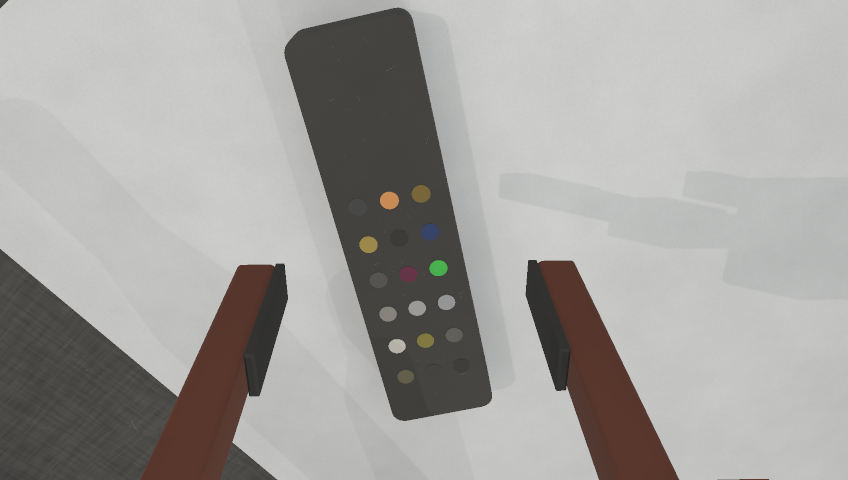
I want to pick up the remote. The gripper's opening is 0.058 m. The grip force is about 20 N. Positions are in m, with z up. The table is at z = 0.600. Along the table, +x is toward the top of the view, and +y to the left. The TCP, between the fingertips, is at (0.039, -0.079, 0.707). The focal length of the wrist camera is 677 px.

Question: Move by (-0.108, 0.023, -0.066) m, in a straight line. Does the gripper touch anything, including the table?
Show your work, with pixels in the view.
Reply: Path of the gripper's tip: (407, 279) to (351, 434)
Height above the table: 0.107 m to 0.040 m
Nothing is in the way.
Answer: No.

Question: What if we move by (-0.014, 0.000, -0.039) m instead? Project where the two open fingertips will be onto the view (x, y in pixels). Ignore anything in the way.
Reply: (310, 257) and (502, 255)

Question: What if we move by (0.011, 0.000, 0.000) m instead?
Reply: (282, 238) and (529, 235)

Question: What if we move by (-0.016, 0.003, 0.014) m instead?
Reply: (269, 372) and (518, 367)

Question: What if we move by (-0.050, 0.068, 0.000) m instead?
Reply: (50, 443) and (265, 439)

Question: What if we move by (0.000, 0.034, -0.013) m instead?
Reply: (159, 257) and (385, 254)

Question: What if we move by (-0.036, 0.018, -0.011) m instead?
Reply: (238, 373) and (446, 370)

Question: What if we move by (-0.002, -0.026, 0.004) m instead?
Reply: (394, 294) and (636, 290)

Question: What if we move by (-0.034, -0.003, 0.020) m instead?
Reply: (299, 449) and (543, 444)
